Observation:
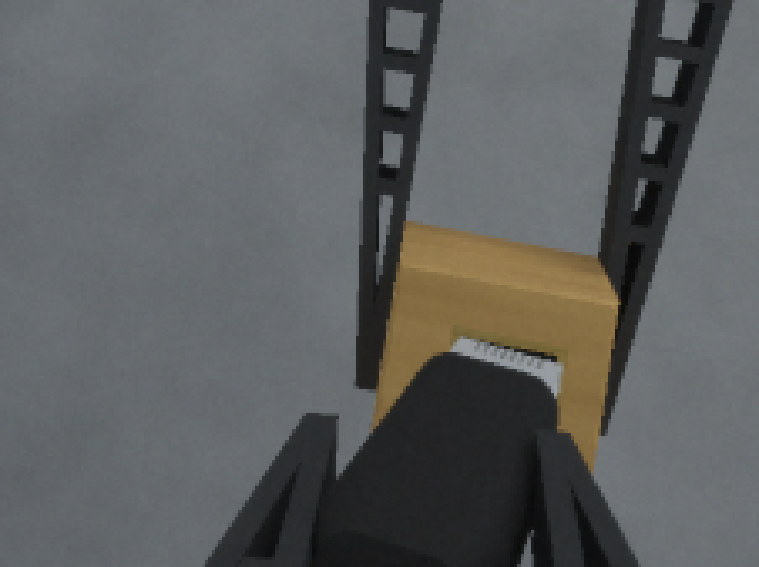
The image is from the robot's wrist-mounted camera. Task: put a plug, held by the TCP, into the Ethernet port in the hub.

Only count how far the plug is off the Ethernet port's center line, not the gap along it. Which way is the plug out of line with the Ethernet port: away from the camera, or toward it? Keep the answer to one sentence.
It is out of line toward the camera.
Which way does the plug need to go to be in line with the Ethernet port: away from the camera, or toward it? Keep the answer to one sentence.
It needs to go away from the camera.
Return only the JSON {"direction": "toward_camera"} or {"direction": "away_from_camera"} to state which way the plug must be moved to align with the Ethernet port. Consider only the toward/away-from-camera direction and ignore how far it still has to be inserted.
{"direction": "away_from_camera"}
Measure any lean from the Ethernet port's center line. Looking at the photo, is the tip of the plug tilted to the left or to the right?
To the right.
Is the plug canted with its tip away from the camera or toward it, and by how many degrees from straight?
Tip away from the camera, 3°
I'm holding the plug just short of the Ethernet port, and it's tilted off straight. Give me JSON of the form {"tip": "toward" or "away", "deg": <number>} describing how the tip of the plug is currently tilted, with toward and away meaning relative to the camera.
{"tip": "away", "deg": 3}
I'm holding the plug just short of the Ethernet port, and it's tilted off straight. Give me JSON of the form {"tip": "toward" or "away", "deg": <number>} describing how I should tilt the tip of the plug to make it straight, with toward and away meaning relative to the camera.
{"tip": "toward", "deg": 3}
